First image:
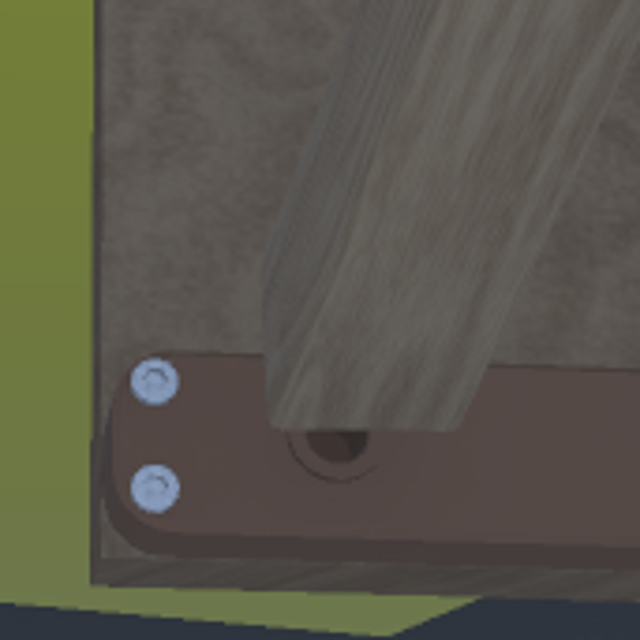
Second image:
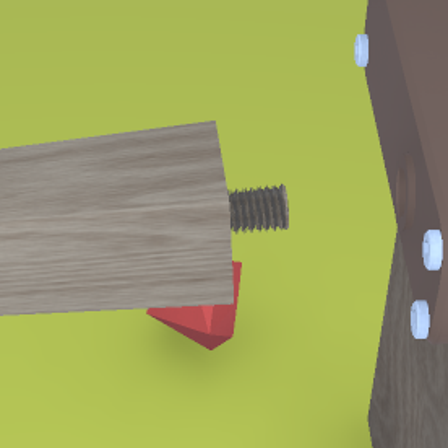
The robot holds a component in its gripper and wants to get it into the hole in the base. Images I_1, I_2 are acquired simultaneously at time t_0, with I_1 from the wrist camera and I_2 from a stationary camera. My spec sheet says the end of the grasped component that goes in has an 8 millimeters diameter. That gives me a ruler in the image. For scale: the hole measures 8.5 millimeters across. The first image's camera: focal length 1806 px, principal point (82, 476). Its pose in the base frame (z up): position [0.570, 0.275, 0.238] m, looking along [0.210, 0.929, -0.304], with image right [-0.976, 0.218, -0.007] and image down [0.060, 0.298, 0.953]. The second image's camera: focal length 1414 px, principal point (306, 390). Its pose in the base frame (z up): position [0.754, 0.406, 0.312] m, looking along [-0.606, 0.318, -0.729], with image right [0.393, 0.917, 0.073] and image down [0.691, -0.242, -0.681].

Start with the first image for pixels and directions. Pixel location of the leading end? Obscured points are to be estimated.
(344, 378)
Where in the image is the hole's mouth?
(337, 432)
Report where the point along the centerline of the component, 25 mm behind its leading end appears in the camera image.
(382, 285)
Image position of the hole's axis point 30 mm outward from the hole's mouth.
(393, 351)
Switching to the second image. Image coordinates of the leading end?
(286, 206)
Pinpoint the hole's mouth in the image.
(400, 192)
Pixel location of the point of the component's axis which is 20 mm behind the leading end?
(168, 217)
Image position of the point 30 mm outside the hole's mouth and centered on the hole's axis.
(228, 193)
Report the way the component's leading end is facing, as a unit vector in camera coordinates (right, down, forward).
[0.99, -0.10, 0.10]
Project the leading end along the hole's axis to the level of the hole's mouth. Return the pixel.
(404, 206)
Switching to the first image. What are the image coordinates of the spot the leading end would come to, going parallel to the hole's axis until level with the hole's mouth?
(310, 431)
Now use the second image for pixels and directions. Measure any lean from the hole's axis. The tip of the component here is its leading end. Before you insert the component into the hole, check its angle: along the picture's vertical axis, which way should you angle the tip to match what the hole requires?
Down
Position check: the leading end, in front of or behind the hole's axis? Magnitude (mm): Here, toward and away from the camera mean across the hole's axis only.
2.9 mm in front
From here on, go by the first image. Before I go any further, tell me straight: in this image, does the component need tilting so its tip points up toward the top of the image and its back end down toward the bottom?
Yes
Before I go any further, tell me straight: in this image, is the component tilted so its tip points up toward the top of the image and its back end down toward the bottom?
No
